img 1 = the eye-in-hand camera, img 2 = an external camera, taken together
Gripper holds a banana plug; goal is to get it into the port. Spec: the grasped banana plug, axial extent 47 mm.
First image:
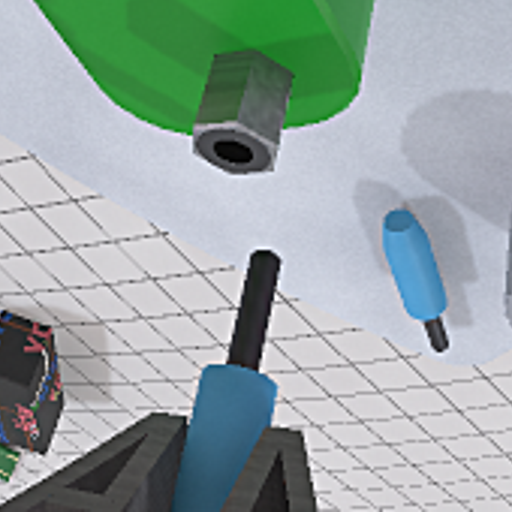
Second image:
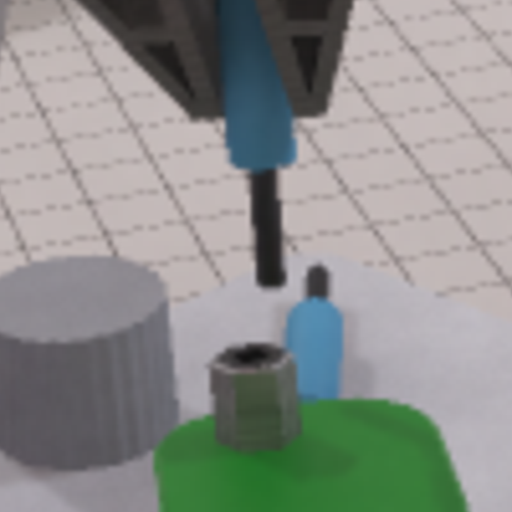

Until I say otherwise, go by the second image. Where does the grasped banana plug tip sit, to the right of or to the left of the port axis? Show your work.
Leading end at (271, 286), port at (251, 356)
Gap along the axis ≈ 2.2 mm
Pushed straight in, it lands at (273, 301)
Its miss has a component of 27.1 px right
Scale that way ≈ 7.65 px/mm
Offset = 27.1 / 7.65 = 3.5 mm
Final answer: Right
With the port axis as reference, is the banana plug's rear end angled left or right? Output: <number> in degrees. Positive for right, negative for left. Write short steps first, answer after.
Leading end at (271, 286)
30 mm back along its center line: (255, 73)
If it were straight, that would be at (251, 73)
The difference has a component of 4.8 px right
At about 7.64 px/mm, that's 4.8 / 7.64 = 0.6 mm
Its rear end leans asin(0.6 / 30) = 1° that way, so its leading end points left
Final answer: 1
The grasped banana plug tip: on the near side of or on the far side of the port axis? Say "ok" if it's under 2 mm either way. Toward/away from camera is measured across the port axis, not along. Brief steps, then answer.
The second image: leading end at (271, 286), port at (251, 356)
The first image: leading end at (266, 254), port at (233, 151)
Let g be the gap along the axis, d the offset away from the second image's camera, and s the offset to the right in the second image
s ≈ 3.5 mm
In the second image it looks 9.0 mm out along the axis: 0.93 g + 0.36 d = 9.0
In the first image it looks 7.2 mm across the axis (right is positive): 0.53 d - 0.85 s = 7.2
Solving: g = 2.2 mm, d = 19.2 mm
Final answer: Far side
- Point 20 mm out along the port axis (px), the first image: (196, 303)
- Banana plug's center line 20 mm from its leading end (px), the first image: (236, 395)
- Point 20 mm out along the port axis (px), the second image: (236, 209)
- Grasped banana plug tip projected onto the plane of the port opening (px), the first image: (269, 240)
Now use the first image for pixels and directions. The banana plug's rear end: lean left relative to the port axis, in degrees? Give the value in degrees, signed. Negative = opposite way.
1
